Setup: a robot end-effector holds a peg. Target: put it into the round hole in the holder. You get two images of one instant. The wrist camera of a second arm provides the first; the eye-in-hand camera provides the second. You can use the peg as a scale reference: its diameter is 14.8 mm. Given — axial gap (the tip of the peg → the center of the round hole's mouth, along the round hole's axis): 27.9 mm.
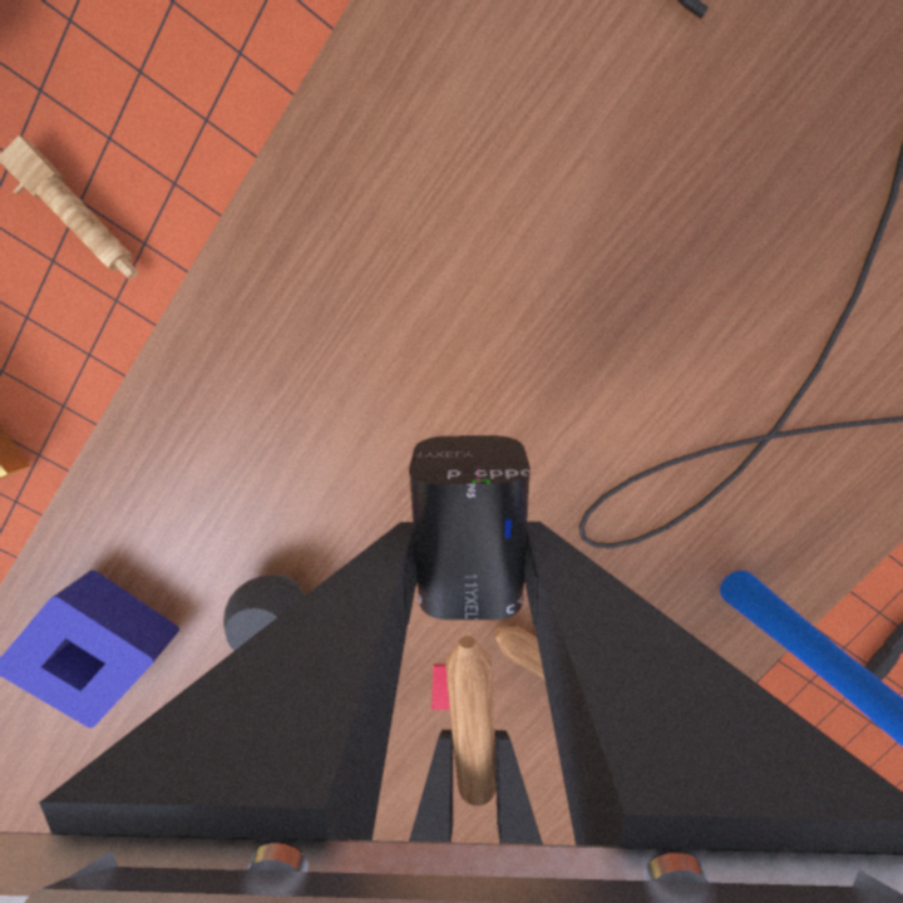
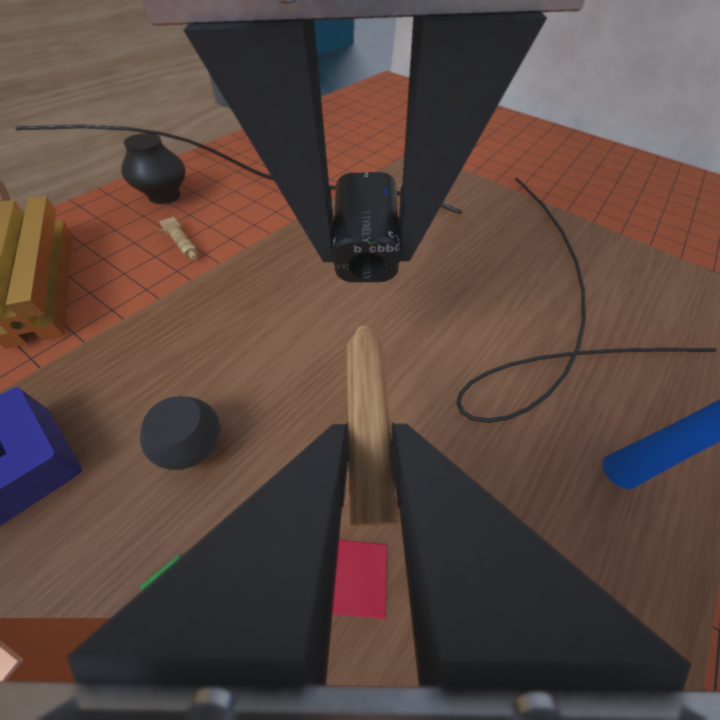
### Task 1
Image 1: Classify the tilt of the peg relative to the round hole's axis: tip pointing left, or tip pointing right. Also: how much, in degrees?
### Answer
Left, 2°
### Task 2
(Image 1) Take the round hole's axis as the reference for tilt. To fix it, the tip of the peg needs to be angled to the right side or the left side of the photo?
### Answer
It needs to be angled to the right side.
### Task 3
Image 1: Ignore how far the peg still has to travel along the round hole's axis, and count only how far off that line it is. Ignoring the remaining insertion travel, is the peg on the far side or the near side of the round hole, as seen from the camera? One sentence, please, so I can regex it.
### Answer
It is on the far side.
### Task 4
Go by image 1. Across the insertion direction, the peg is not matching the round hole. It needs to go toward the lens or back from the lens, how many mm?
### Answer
Toward the lens, 5.1 mm.
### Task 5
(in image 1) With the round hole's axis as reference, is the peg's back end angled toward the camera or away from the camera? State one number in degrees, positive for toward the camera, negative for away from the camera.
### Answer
1
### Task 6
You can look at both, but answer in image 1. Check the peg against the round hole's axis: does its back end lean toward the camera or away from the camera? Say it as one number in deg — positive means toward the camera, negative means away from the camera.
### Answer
1
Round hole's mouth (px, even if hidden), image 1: [471, 583]
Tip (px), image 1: [467, 641]
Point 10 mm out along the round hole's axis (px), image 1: [471, 610]
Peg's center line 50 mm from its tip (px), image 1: [474, 746]
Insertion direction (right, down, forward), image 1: [-0.03, -0.91, -0.41]
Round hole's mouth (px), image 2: [367, 266]
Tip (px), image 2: [364, 329]
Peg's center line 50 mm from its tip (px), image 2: [370, 454]
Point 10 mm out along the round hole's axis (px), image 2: [367, 285]
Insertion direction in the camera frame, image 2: [0.00, -0.90, 0.44]
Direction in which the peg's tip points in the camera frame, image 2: [-0.04, -0.89, 0.46]
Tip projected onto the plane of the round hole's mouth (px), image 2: [363, 274]
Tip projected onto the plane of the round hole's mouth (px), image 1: [466, 571]
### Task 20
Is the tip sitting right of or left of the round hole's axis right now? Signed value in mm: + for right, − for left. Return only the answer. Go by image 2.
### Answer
-1.5
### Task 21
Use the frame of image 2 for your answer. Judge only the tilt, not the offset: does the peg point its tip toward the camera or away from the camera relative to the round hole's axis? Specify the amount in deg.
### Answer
Away, 1°
